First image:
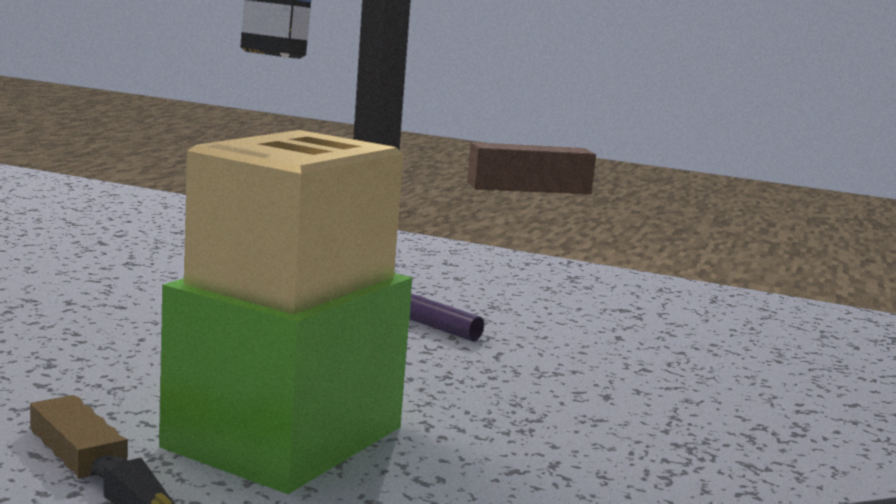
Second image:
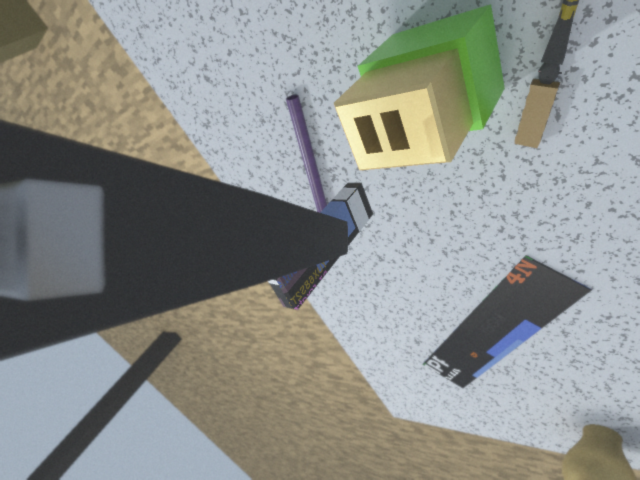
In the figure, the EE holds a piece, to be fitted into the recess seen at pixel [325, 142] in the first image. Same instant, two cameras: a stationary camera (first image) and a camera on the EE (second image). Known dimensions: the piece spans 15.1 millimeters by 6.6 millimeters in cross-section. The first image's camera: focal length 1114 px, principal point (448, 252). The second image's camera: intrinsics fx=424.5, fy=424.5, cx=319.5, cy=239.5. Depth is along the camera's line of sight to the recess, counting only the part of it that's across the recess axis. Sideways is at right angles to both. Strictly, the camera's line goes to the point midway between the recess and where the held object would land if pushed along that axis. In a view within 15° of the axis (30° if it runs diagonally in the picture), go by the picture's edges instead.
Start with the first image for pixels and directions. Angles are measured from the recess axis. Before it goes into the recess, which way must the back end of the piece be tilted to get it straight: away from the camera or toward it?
The back end must be tilted 3.7° toward the camera.

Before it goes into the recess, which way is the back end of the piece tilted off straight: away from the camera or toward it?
The back end is tilted 3.7° away from the camera.

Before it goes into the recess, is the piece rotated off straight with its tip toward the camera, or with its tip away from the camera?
It's rotated with its tip toward the camera.

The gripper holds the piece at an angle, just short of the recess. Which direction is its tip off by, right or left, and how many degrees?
Left, 2.4 degrees

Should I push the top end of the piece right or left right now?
Left

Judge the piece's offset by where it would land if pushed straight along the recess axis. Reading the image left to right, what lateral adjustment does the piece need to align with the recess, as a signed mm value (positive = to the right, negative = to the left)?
+13.6 mm

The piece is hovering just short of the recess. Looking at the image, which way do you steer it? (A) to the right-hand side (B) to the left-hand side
A

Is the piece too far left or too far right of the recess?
left

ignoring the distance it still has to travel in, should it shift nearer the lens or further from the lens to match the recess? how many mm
nearer the lens, 10.1 mm

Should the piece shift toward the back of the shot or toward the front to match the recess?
Toward the front
